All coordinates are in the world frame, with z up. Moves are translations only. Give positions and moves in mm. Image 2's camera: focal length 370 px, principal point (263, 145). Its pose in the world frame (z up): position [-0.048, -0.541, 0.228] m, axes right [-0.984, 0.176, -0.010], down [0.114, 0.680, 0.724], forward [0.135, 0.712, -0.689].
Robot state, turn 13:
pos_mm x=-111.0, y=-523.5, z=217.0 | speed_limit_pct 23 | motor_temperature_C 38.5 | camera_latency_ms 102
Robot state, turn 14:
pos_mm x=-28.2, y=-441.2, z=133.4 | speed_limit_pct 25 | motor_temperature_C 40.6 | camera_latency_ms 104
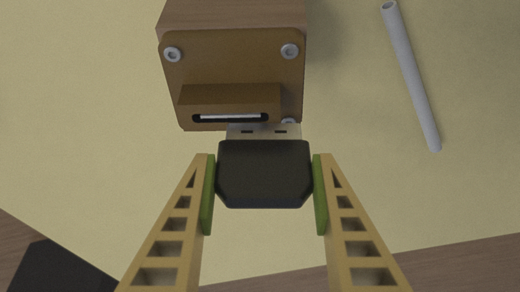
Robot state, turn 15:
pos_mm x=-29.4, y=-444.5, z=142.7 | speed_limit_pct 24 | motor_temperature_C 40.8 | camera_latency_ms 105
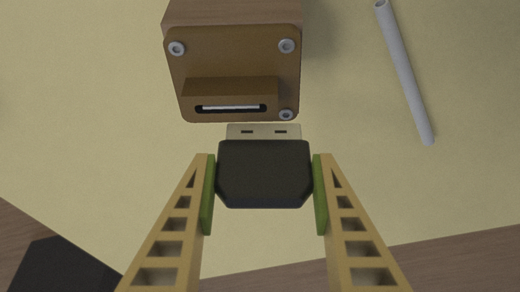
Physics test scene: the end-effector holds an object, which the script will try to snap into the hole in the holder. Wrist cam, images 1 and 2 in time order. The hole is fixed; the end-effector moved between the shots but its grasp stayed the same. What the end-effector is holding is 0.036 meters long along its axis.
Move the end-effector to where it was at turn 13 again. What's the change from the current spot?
x=-81.6, y=-79.0, z=74.3
